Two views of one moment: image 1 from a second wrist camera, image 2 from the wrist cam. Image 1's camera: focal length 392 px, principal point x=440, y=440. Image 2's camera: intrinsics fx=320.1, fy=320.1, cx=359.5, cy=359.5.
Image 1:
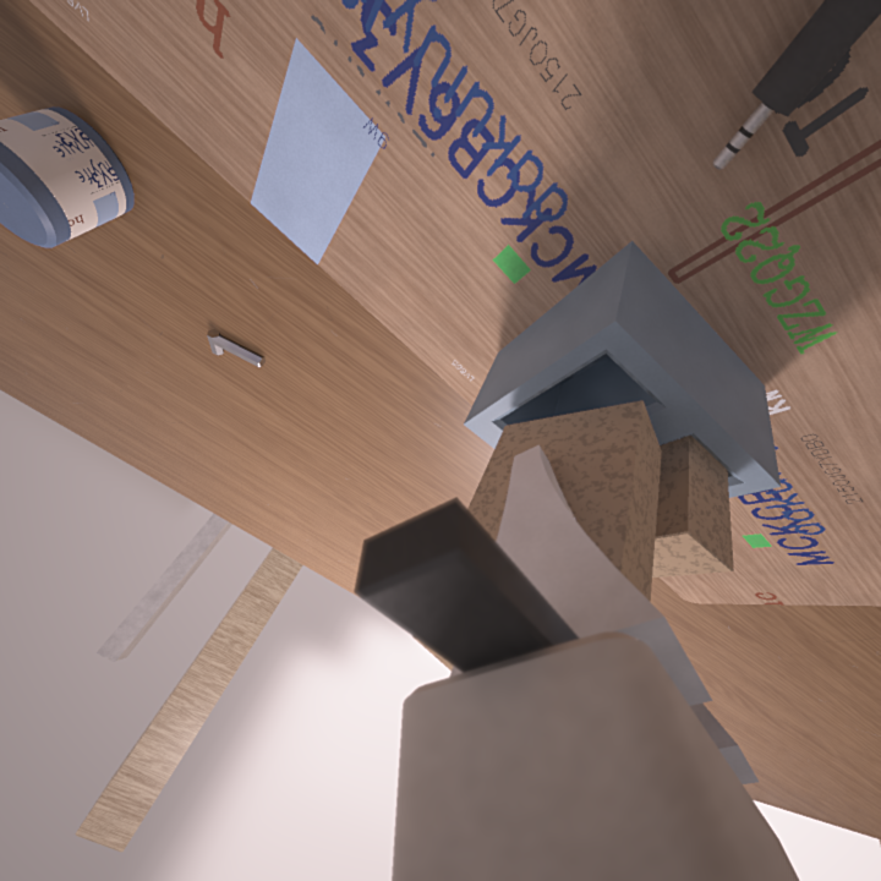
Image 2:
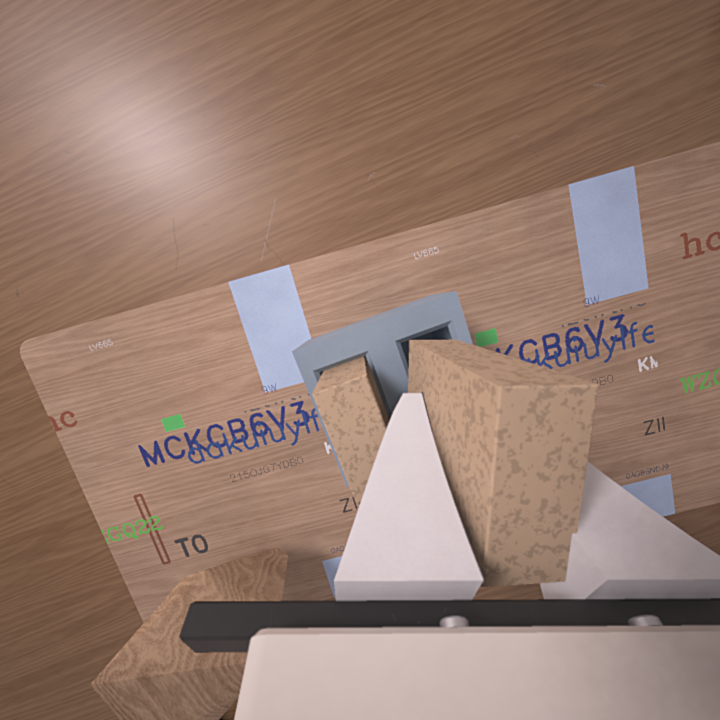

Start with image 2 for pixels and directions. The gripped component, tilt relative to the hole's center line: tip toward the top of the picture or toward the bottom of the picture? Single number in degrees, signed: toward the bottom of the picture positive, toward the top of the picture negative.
-1
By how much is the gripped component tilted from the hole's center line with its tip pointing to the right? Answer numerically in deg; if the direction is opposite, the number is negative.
-4
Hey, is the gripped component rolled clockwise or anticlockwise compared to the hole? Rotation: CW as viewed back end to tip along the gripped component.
clockwise
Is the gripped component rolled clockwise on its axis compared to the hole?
yes
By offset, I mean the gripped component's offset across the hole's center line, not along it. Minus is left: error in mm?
-6 mm
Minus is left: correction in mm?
6 mm
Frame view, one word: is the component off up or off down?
down
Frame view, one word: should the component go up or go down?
up
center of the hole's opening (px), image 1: x=567, y=415
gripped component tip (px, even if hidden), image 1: x=577, y=436
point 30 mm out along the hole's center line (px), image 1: x=548, y=487
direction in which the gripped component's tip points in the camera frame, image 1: [0.40, -0.68, 0.61]
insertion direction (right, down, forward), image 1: [0.37, -0.73, 0.57]
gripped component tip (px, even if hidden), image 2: x=430, y=390
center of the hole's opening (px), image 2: x=441, y=383
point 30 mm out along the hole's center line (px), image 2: x=463, y=403
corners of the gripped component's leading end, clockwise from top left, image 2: x=410, y=340, x=455, y=340, x=449, y=437, x=407, y=438
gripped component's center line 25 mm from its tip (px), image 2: x=451, y=409
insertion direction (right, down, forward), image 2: [-0.01, -0.17, 0.99]
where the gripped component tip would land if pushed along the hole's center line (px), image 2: x=428, y=388
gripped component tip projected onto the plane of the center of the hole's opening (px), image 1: x=580, y=426
